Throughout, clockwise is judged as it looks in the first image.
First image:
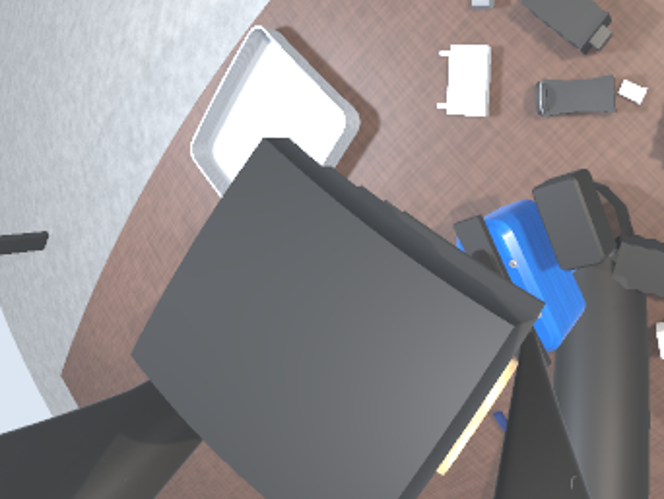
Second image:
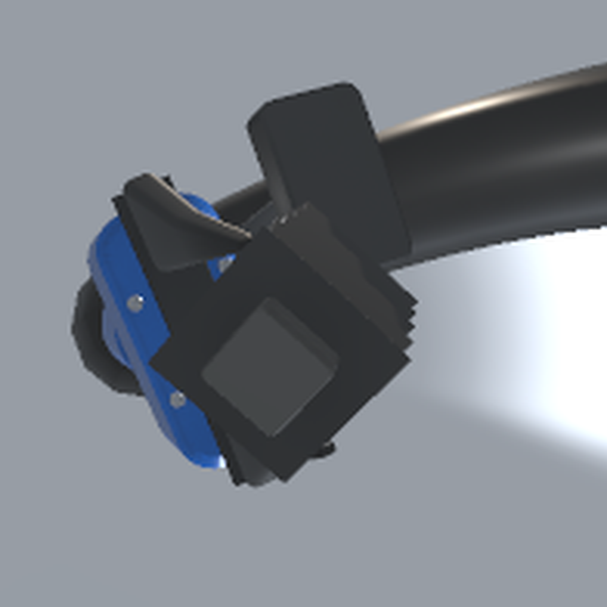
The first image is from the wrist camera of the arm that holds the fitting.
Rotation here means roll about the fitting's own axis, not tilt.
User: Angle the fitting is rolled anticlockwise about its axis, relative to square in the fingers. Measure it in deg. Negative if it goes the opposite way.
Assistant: -27.6
